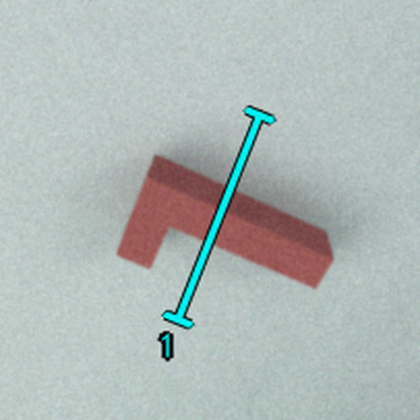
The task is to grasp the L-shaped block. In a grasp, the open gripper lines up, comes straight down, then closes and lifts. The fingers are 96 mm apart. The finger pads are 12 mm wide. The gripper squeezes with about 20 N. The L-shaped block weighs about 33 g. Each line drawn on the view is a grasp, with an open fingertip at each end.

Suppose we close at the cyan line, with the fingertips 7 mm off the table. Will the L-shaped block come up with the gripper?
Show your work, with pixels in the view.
Open fingertips: (178, 319) and (259, 115)
Way in: clear.
The fingers overlap it by 19 mm from their tips.
Width at the pads: 14 mm
Once gripped, the pads press on it head-on.
Weight: about 33 g
Center of mass: (217, 223), 3 mm horizontally from the middle of where it's gripped
The pads can hold that.
Answer: Yes
